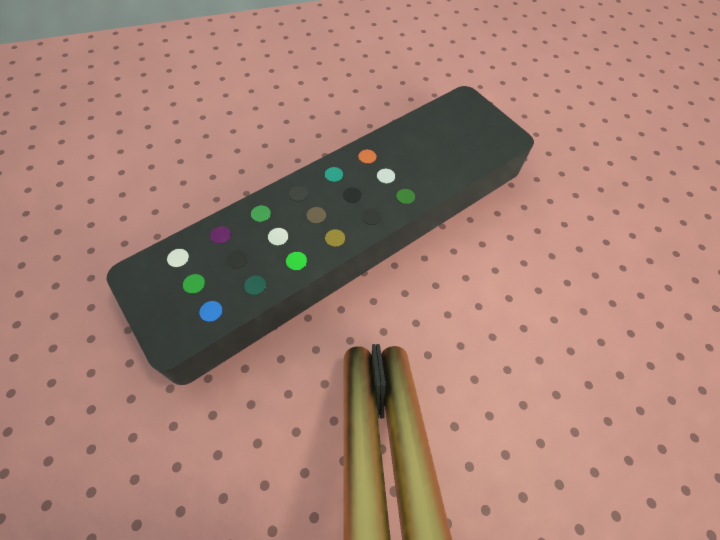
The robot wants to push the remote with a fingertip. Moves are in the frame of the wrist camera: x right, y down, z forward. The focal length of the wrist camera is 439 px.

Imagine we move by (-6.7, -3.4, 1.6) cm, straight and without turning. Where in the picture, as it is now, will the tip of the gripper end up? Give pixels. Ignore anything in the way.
(190, 258)

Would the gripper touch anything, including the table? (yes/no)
yes
